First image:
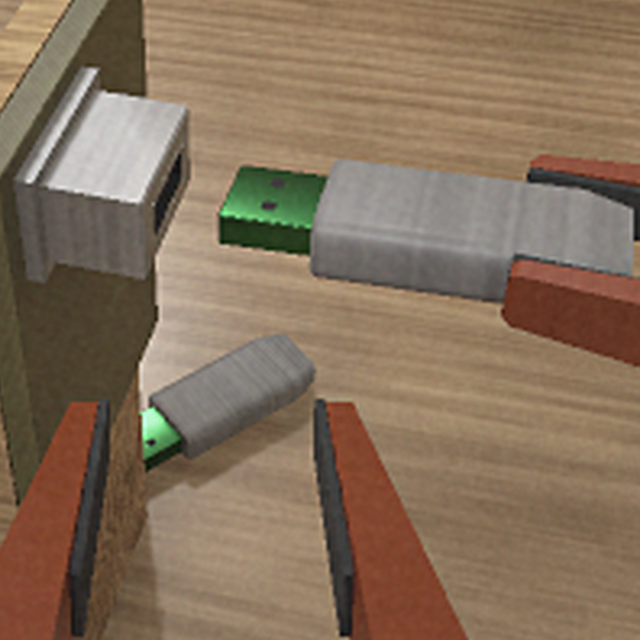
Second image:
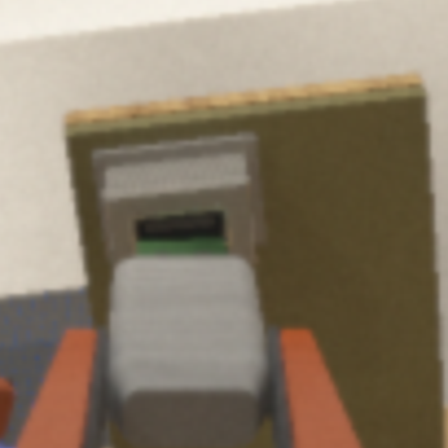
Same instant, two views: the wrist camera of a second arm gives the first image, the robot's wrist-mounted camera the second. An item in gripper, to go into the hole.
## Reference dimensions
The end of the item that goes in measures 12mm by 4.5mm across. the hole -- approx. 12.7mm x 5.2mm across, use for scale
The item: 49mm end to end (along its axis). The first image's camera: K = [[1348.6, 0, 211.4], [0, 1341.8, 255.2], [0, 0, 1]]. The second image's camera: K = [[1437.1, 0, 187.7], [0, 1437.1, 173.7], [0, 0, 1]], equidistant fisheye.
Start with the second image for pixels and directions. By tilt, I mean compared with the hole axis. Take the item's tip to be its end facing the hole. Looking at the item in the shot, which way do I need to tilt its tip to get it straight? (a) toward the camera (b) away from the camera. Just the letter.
a
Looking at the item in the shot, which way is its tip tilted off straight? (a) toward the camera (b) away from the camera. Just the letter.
b
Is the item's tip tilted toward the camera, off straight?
No.
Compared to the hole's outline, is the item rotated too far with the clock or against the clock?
with
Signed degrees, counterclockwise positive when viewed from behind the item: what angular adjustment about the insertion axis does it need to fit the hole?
+7
